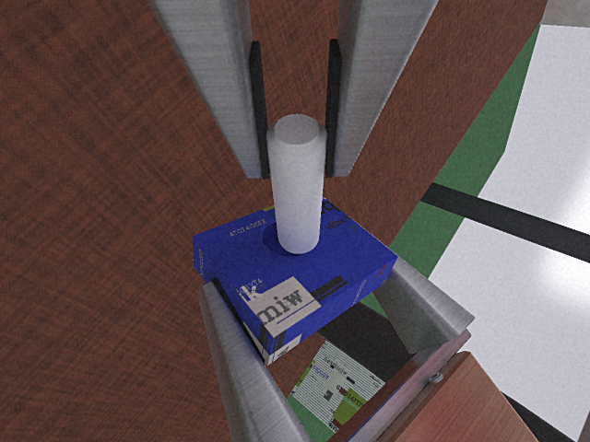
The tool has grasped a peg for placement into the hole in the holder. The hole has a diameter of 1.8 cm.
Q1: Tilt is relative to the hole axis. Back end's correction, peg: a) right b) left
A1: a
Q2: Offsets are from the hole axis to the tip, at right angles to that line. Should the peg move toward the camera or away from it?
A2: away
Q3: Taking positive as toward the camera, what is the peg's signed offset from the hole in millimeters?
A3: +1.7 mm
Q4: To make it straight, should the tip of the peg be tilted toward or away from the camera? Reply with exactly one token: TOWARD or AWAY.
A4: TOWARD
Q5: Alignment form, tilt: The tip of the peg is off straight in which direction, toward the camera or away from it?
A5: The tip is off straight by 17.1° away from the camera.
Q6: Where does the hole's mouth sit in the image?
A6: (286, 236)
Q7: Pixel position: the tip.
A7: (298, 238)
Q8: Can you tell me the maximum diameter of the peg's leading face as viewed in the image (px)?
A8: 29 px
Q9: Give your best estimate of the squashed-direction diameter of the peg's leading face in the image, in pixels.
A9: 25 px
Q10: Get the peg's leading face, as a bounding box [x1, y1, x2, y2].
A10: [284, 226, 313, 251]
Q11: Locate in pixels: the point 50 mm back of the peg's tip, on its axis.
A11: (296, 131)
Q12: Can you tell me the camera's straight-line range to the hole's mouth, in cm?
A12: 12.5 cm
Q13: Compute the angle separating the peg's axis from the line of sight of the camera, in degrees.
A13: 30.2°
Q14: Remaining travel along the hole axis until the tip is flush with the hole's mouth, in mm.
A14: 1.8 mm
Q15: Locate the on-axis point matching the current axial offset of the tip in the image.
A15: (287, 232)
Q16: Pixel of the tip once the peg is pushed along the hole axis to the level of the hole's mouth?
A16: (297, 242)
